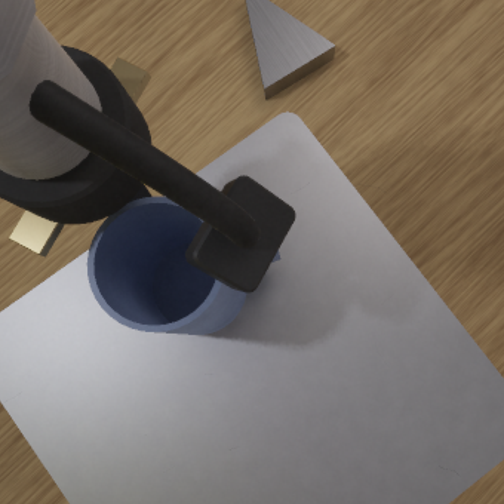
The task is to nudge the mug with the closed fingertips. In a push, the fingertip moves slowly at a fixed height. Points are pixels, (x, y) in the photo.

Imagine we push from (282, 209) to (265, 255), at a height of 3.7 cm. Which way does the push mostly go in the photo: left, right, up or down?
down

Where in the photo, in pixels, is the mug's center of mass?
(192, 274)

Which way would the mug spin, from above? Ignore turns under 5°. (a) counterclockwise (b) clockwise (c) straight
b
